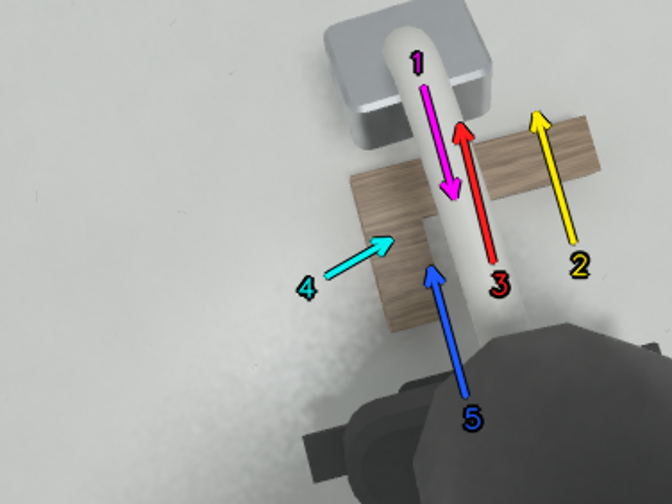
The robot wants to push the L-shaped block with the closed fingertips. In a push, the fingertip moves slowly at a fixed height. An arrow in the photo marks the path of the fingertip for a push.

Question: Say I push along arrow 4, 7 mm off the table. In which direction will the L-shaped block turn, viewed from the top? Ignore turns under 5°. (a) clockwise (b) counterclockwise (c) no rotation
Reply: c
